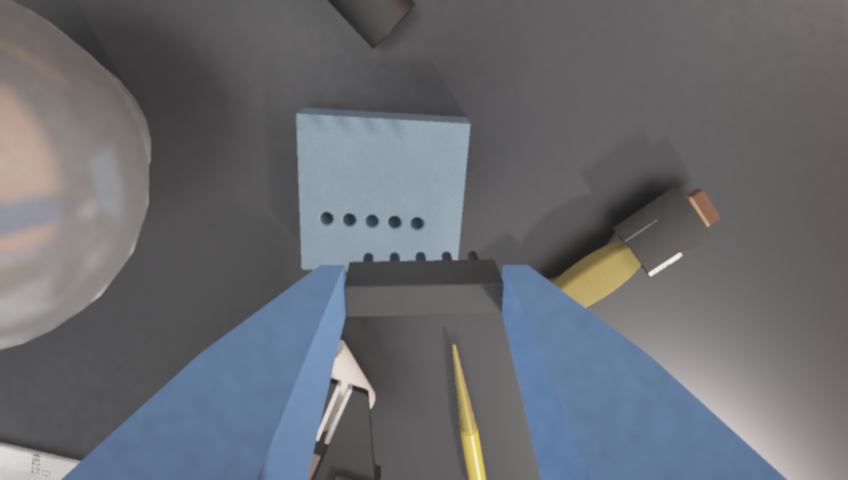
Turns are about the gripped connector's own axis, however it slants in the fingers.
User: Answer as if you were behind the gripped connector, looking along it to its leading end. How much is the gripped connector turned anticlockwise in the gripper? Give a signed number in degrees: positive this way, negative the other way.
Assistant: 0

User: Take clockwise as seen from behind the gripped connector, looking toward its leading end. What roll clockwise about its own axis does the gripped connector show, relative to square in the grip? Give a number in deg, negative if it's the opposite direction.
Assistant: 0
